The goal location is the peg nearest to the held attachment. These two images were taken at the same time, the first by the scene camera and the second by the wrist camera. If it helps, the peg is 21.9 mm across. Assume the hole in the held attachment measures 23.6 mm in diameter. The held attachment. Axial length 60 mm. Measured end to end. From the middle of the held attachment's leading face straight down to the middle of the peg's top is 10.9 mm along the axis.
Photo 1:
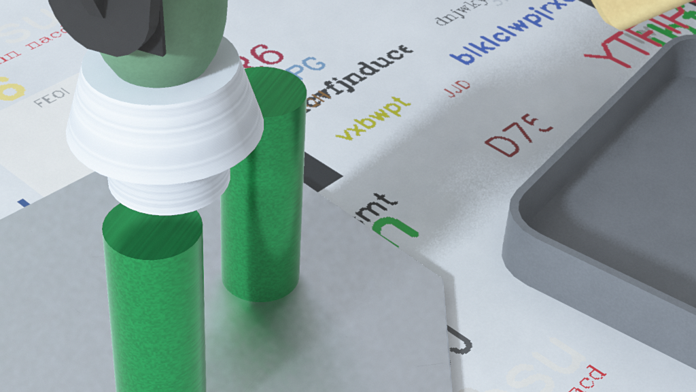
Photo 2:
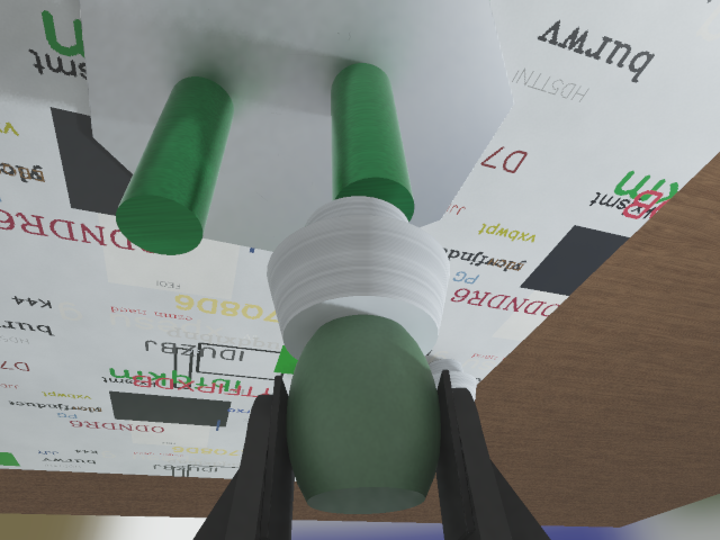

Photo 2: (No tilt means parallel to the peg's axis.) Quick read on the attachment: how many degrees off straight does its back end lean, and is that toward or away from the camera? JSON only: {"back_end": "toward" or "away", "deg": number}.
{"back_end": "away", "deg": 2}
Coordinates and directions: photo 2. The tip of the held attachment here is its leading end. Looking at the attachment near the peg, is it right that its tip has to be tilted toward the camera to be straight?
No
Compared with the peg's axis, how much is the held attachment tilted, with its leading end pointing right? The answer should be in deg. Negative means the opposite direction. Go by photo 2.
+1
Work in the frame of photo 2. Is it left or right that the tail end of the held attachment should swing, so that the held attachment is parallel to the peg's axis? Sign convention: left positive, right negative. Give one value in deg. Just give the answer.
-1
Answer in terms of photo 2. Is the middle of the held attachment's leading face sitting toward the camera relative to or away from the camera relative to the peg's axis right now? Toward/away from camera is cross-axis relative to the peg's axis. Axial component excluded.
Toward
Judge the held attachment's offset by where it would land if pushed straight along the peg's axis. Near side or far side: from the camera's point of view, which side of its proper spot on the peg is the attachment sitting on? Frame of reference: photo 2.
Near side
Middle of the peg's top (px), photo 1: (152, 226)
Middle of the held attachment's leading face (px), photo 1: (169, 178)
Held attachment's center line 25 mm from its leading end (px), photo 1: (162, 80)
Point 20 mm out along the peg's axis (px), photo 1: (148, 154)
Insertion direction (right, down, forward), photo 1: [-0.05, 0.76, 0.64]
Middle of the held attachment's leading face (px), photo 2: (357, 235)
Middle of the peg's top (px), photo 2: (373, 210)
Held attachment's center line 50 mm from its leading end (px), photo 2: (364, 442)
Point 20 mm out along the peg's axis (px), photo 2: (378, 267)
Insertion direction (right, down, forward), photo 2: [-0.05, -0.75, 0.66]
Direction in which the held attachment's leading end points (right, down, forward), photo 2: [-0.03, -0.78, 0.63]
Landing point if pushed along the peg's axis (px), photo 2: (355, 206)
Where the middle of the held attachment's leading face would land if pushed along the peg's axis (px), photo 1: (171, 216)
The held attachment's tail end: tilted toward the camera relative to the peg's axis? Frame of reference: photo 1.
No
